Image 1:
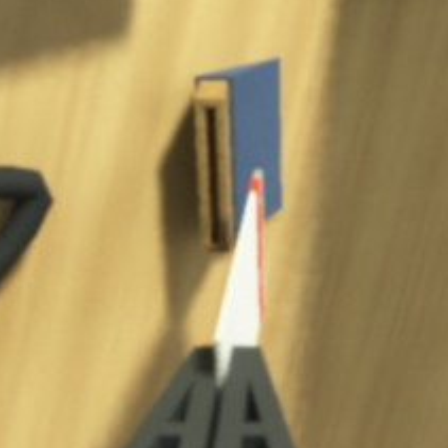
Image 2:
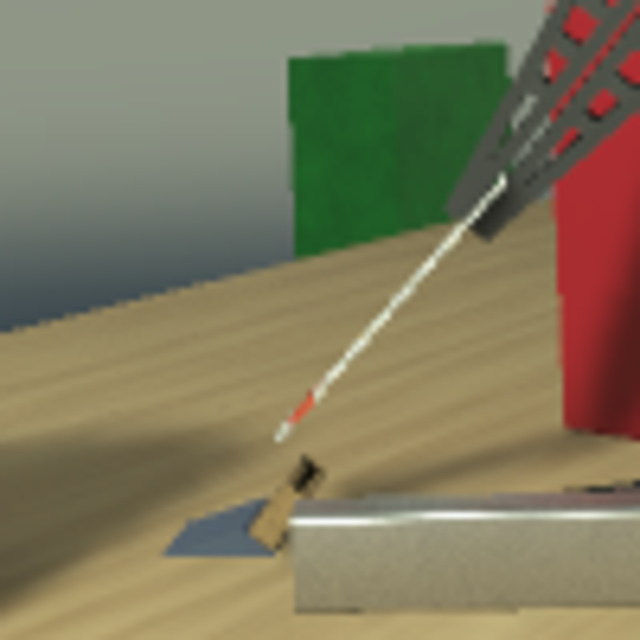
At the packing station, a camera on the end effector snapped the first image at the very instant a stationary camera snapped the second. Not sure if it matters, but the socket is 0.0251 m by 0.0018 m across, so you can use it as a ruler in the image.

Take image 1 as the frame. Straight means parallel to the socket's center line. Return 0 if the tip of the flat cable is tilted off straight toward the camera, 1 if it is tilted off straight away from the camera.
0
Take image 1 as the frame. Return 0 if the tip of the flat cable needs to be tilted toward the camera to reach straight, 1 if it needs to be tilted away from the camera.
1
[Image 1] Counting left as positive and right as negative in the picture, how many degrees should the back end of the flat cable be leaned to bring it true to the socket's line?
-2°
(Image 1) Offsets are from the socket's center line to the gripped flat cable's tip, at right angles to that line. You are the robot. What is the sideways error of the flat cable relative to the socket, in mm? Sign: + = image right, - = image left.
+9.8 mm
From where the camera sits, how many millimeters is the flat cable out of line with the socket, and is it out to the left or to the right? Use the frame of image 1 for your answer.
9.8 mm, to the right
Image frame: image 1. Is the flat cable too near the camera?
No
